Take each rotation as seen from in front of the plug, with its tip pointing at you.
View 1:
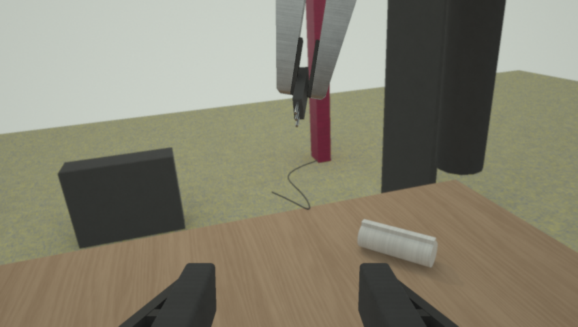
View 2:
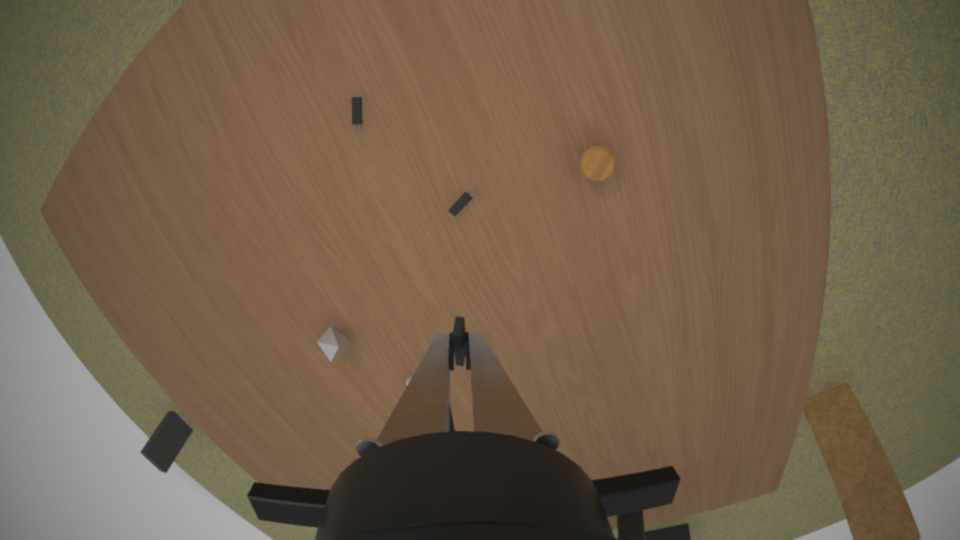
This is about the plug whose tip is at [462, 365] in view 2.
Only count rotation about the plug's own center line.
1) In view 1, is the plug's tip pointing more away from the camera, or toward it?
toward
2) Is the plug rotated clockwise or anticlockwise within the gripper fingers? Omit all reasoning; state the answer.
anticlockwise
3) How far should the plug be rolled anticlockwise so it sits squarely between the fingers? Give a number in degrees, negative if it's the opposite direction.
-11
